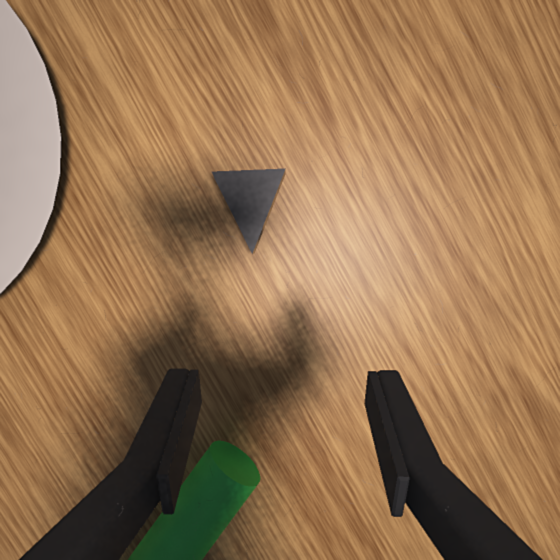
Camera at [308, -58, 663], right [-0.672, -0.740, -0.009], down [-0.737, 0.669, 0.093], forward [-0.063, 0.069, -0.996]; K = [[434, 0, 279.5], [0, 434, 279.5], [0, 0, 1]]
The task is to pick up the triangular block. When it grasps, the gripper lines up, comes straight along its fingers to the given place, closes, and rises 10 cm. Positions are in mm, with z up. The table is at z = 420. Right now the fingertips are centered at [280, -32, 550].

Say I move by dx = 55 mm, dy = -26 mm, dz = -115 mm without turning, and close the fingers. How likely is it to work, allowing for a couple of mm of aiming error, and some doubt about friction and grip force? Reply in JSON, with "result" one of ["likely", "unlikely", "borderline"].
{"result": "borderline"}

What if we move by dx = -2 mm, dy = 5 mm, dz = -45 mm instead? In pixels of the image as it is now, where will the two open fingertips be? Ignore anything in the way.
[217, 358] and [335, 359]

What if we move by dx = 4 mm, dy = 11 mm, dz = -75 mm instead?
[208, 339] and [308, 339]

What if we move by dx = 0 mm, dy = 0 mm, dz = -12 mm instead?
[208, 372] and [357, 373]
